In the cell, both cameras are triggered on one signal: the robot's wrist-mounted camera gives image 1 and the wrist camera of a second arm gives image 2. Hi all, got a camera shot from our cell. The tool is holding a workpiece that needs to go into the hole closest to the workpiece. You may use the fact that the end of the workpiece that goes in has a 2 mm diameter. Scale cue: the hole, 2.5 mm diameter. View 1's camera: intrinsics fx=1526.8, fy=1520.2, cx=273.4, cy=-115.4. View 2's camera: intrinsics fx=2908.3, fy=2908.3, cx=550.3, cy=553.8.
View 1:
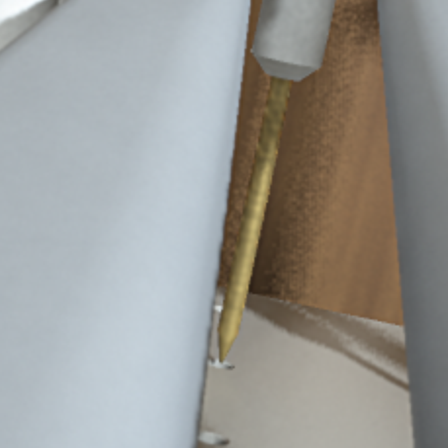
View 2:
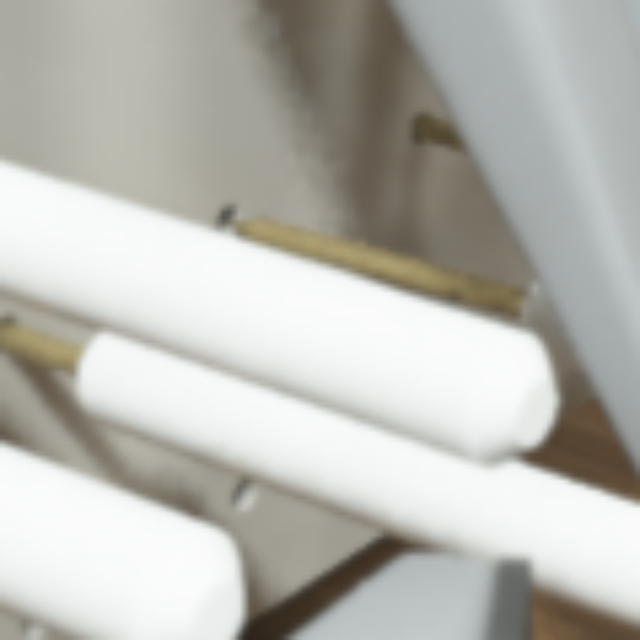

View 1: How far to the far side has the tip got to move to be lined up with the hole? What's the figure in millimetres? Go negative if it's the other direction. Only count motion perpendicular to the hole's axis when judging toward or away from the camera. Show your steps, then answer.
View 1: tip at x=221, y=362, hole at x=219, y=363
View 2: tip at x=230, y=223, hole at x=229, y=223
Let g be the gap along the axis, d the offset away from view 1's camera, and s the offset to the right in view 1
s ≈ 0.1 mm
In view 1 it looks 0.1 mm out along the axis: 0.97 g + 0.25 d = 0.1
In view 2 it looks 0.0 mm across the axis (down is positive): 0.87 d + 0.49 s = 0.0
Solving: g = 0.1 mm, d = -0.1 mm
Final answer: 0.1
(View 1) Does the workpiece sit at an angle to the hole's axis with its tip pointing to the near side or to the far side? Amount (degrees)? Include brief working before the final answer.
If it were straight, the workpiece would be seen about 76° from end-on
It's seen about 74° from end-on
Its rear end leans 76 - 74 = 2° to the near side, so its tip points to the far side
Final answer: 2° to the far side
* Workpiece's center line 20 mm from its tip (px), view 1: x=265, y=154
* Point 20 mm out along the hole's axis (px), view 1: x=265, y=155
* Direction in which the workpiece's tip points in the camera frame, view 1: [-0.21, 0.98, -0.02]
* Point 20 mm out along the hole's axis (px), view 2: x=445, y=293
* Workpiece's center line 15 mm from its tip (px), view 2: x=390, y=267
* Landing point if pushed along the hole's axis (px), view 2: x=228, y=222
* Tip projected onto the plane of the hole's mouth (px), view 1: x=220, y=364
